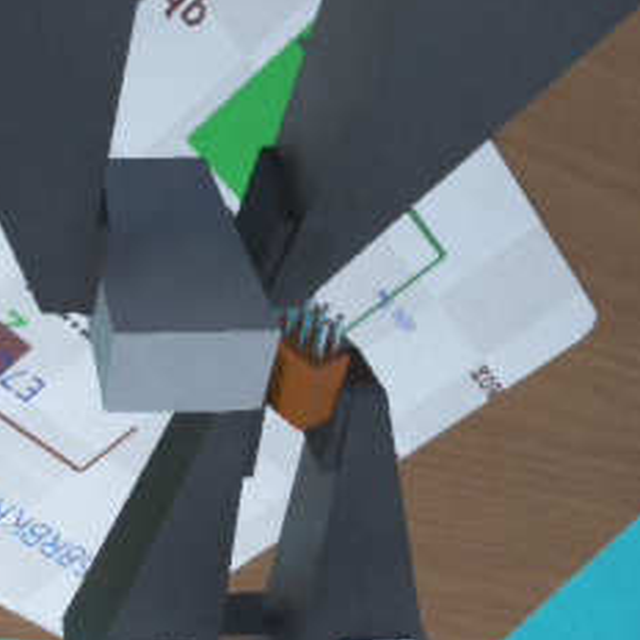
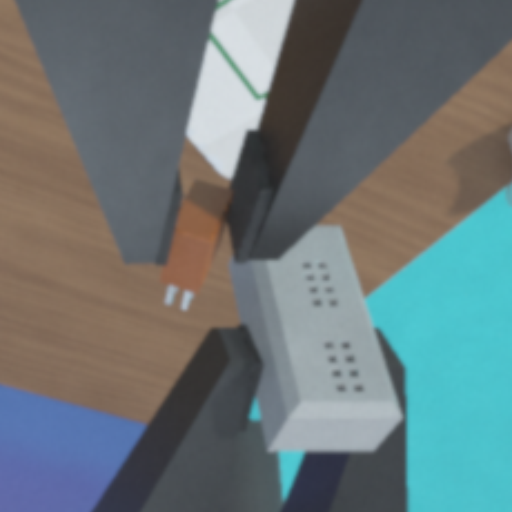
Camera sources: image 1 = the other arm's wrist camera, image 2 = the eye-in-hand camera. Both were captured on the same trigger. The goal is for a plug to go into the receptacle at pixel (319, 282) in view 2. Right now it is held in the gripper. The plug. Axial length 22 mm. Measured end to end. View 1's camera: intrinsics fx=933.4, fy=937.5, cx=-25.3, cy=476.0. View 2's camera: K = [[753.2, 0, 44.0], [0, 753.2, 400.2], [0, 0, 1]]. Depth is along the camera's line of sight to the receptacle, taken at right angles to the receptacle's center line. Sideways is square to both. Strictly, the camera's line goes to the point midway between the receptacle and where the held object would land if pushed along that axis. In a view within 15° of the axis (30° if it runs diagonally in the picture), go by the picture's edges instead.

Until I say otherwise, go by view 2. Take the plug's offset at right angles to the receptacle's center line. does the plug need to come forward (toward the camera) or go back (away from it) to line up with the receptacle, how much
back, 15.0 mm
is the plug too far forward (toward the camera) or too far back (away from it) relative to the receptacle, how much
too far forward, 15.0 mm
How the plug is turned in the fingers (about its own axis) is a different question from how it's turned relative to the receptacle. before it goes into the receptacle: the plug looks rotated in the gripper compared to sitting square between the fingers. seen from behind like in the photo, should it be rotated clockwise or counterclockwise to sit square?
counterclockwise
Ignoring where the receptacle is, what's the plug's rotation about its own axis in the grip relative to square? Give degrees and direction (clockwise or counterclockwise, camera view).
26° clockwise
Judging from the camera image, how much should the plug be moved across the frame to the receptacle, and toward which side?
25.6 mm toward the right
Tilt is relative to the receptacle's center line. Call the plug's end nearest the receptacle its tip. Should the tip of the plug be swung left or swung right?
It should be swung left.
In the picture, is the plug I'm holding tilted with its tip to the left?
No
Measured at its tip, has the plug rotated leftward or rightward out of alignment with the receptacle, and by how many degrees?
Rightward, 3°
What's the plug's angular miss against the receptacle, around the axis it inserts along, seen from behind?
26 degrees clockwise
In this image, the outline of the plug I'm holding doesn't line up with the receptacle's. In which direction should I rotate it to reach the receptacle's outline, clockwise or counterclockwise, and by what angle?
Counterclockwise, 26°.
